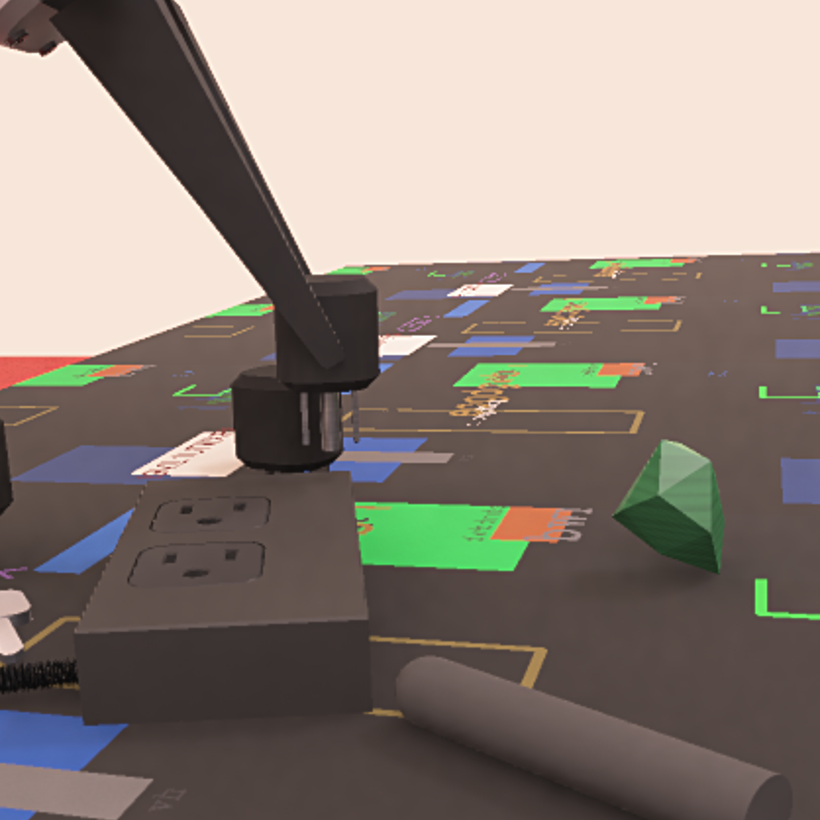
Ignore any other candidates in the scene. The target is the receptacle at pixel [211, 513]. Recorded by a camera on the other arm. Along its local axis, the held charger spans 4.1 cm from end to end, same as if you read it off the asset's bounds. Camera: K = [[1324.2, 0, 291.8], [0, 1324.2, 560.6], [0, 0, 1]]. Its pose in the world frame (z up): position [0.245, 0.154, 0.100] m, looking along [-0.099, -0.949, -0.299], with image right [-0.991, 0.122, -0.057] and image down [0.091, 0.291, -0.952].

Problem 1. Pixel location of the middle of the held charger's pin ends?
(331,445)

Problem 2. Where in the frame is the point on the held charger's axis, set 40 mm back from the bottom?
(324,282)

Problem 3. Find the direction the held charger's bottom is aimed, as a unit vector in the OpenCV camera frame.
[0.05, 0.96, 0.29]

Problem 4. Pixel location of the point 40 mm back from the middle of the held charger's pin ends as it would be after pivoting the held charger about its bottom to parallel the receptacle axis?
(323,283)

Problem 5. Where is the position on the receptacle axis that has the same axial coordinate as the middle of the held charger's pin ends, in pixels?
(208,476)

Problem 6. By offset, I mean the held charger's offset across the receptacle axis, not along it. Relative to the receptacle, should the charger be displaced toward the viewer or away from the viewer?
Toward the viewer

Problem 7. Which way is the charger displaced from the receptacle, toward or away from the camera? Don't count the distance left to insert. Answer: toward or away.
away

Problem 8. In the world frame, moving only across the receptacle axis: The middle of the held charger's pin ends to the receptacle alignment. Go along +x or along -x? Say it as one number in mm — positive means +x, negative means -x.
32.1

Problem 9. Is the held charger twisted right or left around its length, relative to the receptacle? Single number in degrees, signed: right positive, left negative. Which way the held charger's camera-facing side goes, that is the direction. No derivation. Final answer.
-0.3

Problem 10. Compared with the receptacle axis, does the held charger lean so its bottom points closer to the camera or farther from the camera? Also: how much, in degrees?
Closer, 0.7°

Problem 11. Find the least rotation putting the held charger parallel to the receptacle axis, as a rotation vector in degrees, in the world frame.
[-1, 0, 0]

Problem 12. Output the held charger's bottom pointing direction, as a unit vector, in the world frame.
[0.01, 0.01, -1.00]
